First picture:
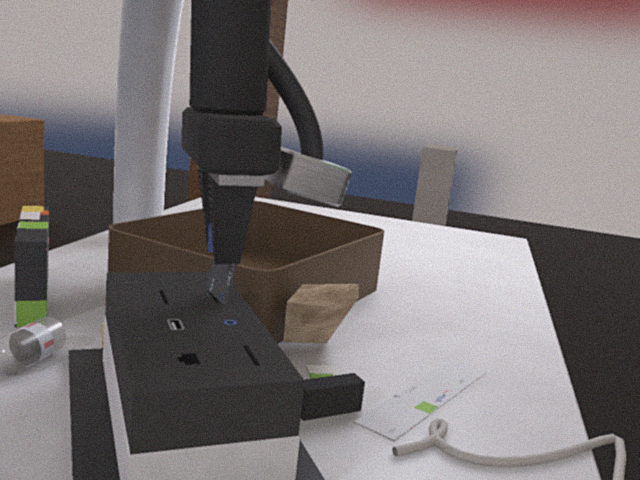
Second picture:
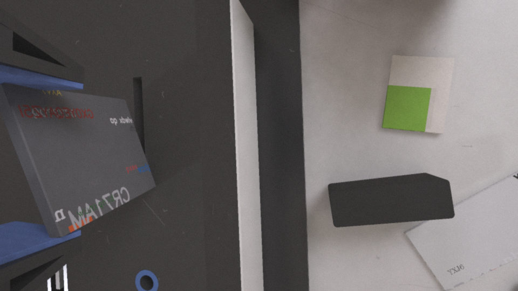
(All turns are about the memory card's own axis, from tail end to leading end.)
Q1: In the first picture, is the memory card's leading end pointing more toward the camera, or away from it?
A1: away
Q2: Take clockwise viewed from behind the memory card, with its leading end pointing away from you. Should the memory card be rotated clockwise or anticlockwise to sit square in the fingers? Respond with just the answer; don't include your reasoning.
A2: clockwise
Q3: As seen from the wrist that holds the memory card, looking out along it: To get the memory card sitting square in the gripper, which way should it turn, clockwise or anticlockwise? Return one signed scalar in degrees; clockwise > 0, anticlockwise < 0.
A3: 20
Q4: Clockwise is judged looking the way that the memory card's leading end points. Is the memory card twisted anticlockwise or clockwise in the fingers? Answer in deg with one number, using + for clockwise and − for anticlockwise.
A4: -20
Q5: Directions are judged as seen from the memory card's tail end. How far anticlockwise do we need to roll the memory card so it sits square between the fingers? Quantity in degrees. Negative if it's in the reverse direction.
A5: -20
